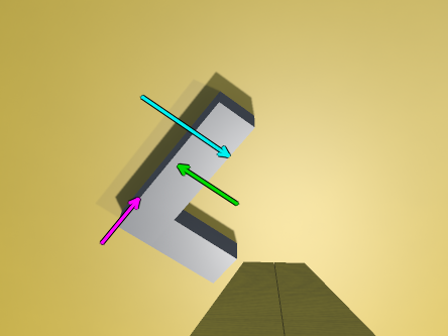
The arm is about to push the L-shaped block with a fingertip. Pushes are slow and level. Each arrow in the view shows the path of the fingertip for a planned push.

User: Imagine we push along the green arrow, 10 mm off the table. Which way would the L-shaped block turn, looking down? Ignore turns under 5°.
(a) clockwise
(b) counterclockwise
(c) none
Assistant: b
